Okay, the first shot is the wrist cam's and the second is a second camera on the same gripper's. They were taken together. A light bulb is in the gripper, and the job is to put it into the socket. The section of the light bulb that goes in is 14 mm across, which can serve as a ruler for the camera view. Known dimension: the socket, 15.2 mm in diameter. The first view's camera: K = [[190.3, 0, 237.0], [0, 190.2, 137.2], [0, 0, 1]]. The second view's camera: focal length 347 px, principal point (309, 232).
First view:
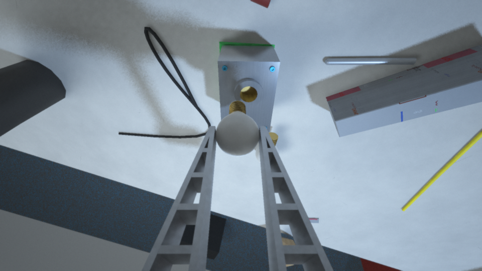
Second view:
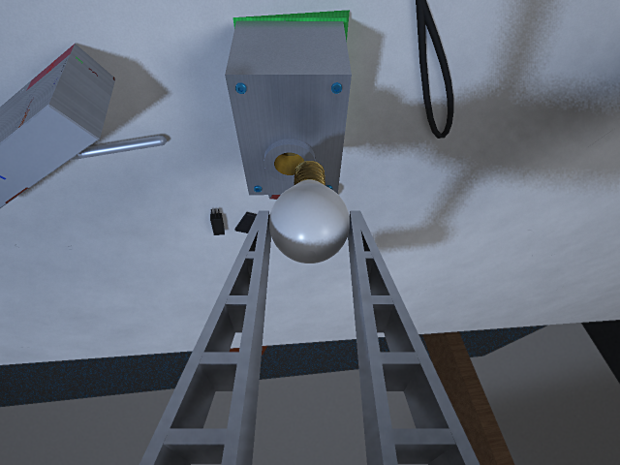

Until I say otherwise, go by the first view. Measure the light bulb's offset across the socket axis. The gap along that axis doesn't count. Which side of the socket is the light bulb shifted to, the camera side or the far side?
The far side, 5.5 mm.
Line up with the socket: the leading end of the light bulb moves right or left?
Right
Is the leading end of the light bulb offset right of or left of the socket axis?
Left
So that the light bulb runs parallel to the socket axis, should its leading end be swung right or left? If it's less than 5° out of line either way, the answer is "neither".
neither
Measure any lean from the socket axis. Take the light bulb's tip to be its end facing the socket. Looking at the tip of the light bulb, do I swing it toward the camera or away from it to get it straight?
Away
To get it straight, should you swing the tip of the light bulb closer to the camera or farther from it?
farther
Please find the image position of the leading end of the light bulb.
(237, 106)
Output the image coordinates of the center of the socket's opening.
(248, 94)
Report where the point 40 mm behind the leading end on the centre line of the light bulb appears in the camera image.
(237, 142)
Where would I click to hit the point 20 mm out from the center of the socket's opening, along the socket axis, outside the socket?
(249, 106)
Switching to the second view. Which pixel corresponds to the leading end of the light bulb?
(309, 172)
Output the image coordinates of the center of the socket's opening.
(289, 164)
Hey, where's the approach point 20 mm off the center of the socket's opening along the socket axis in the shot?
(289, 195)
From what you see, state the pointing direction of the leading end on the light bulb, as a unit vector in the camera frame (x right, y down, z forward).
[0.00, -0.74, 0.67]
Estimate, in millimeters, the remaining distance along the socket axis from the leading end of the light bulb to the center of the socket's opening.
11.2 mm
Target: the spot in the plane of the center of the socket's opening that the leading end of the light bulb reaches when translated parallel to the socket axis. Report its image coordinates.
(309, 155)
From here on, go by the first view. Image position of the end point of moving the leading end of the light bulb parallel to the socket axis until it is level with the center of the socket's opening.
(237, 100)
